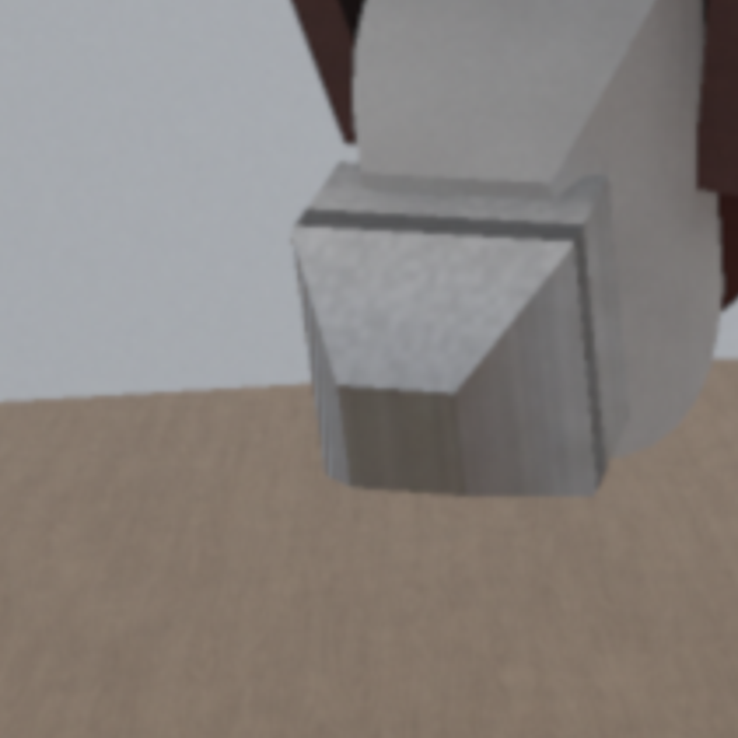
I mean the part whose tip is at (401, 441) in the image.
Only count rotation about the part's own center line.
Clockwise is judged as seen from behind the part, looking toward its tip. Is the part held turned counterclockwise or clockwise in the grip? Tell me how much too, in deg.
clockwise, 5°
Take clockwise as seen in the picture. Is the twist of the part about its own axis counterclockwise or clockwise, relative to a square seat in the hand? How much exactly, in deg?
counterclockwise, 5°
